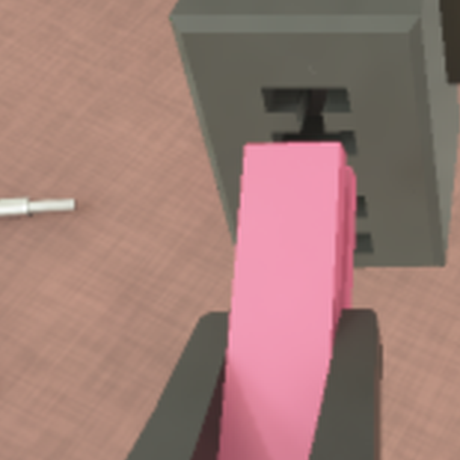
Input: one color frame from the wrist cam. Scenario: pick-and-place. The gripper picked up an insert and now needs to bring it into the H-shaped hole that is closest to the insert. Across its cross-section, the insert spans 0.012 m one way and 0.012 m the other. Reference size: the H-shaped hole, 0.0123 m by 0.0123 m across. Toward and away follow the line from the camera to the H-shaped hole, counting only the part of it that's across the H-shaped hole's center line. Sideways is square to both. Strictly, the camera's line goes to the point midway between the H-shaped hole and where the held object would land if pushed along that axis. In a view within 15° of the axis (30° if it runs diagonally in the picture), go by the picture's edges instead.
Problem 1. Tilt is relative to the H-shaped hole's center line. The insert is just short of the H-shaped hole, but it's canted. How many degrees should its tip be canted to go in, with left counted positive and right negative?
-12°

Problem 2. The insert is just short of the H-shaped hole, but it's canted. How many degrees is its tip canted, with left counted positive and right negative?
+12°

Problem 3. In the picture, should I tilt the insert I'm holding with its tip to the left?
No

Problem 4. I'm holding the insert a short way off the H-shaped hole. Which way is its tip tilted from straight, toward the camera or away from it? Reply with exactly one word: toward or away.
toward

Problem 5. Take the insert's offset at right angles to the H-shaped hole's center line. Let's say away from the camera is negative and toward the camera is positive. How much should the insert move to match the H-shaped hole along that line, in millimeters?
-3.8 mm

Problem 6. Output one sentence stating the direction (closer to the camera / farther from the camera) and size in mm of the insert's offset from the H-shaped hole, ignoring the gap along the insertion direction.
The insert is 3.8 mm closer to the camera.
